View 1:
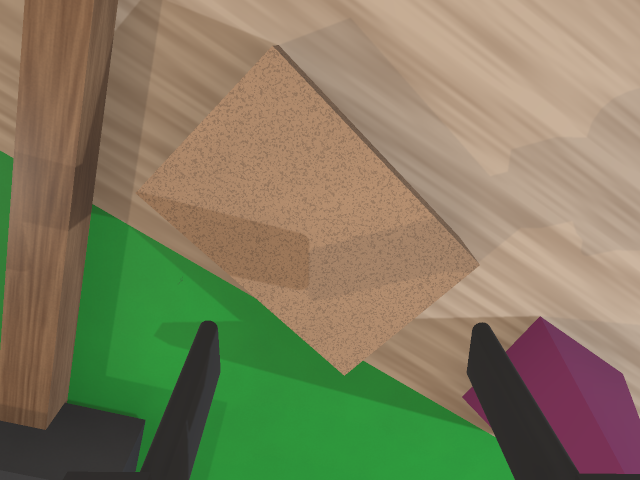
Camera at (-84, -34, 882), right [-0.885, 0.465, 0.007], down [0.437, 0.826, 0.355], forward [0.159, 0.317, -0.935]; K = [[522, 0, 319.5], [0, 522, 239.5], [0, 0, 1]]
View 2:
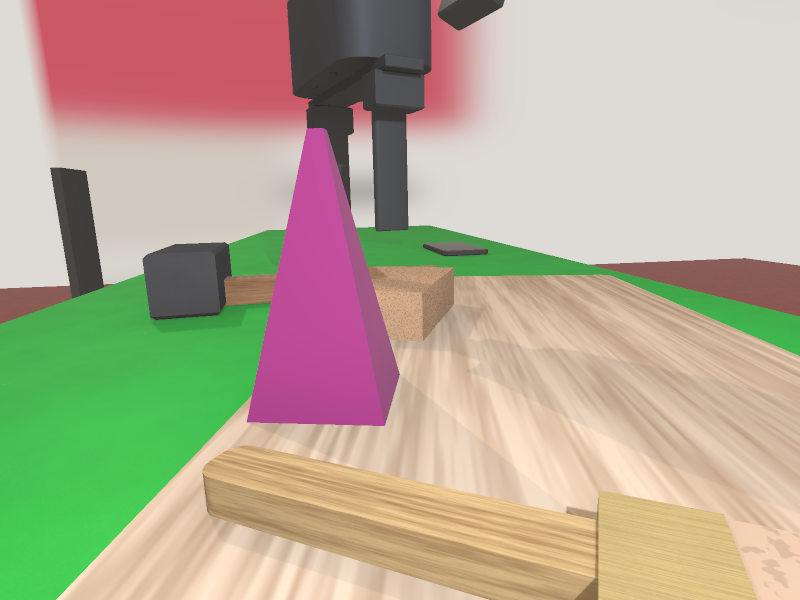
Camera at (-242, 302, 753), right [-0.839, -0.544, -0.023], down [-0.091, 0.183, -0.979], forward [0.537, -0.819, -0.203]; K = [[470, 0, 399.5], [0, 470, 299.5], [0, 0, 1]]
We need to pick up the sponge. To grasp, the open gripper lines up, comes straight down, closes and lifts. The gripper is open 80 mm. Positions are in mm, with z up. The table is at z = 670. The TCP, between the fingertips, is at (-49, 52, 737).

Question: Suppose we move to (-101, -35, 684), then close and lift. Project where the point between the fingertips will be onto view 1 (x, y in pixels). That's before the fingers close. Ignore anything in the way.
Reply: (357, 15)

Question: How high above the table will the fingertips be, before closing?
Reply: 14 mm

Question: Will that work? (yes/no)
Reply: no
